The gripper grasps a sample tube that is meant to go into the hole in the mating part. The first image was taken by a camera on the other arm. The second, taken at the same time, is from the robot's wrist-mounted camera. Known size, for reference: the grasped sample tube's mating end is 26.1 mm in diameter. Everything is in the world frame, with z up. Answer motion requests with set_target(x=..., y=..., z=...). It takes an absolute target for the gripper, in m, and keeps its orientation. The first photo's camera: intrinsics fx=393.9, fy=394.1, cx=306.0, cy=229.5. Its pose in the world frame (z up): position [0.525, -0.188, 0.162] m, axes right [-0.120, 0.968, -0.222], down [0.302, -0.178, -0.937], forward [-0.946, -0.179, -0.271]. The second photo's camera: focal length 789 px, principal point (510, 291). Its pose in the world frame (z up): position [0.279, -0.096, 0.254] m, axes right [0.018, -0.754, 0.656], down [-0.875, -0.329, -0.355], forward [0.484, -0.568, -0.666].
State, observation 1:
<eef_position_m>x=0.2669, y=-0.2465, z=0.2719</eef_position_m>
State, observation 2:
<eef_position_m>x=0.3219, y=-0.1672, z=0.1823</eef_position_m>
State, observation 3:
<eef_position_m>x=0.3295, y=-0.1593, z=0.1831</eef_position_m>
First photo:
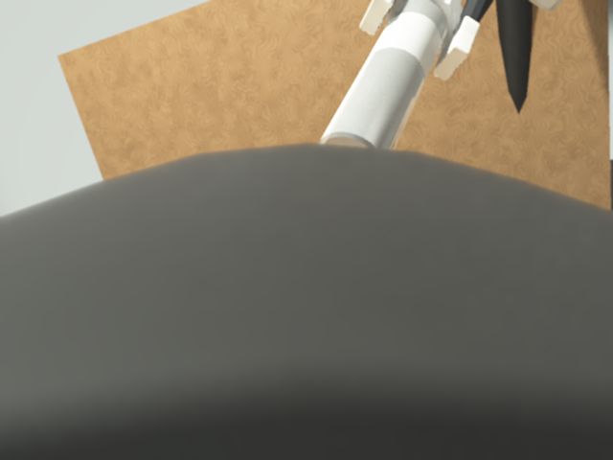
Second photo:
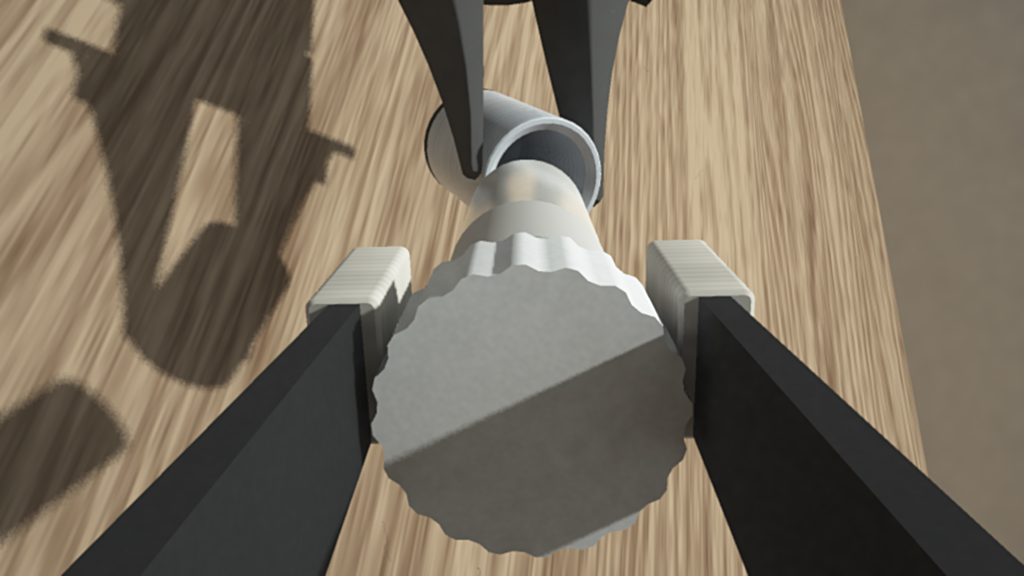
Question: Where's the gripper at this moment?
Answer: x=0.3295, y=-0.1593, z=0.1831
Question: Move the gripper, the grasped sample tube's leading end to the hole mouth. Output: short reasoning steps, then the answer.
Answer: Now at x=0.3295, y=-0.1593, z=0.1831
Move by x=0.0230, y=-0.0153, z=-0.0106
x: 0.3295 + 0.0230 = 0.3525
y: -0.1593 - 0.0153 = -0.1746
z: 0.1831 - 0.0106 = 0.1725
=> set_target(x=0.3525, y=-0.1746, z=0.1725)
